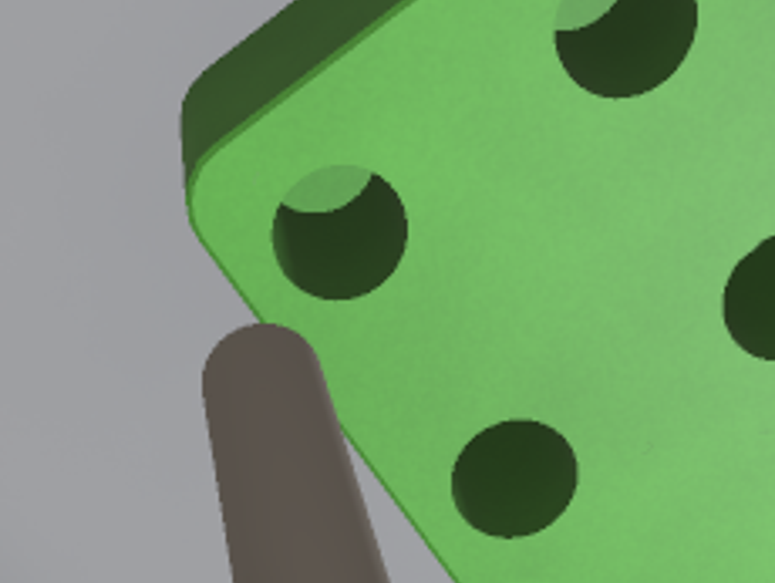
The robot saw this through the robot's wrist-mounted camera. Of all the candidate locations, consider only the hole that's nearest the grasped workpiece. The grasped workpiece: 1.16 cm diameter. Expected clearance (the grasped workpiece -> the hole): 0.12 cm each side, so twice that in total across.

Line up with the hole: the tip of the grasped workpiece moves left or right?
Right
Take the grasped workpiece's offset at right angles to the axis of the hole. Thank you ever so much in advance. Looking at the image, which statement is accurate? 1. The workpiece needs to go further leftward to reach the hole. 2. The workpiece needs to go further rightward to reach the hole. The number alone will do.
2
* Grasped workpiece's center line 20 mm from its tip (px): [280, 458]
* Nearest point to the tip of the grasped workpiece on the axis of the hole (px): [360, 305]
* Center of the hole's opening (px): [339, 233]
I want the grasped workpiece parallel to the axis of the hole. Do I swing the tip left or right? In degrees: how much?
2 degrees right
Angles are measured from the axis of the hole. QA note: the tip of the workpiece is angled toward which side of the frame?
Left
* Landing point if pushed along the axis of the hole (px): [251, 305]
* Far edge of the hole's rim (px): [352, 298]
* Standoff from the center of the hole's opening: 23.1 mm
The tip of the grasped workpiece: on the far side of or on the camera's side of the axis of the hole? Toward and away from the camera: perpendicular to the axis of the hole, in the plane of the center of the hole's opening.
Far side
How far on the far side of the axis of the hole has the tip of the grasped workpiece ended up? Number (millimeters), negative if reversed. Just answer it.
5.2
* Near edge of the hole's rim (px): [326, 166]
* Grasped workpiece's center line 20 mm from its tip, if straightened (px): [273, 463]
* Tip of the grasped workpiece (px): [262, 382]
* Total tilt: 2 degrees
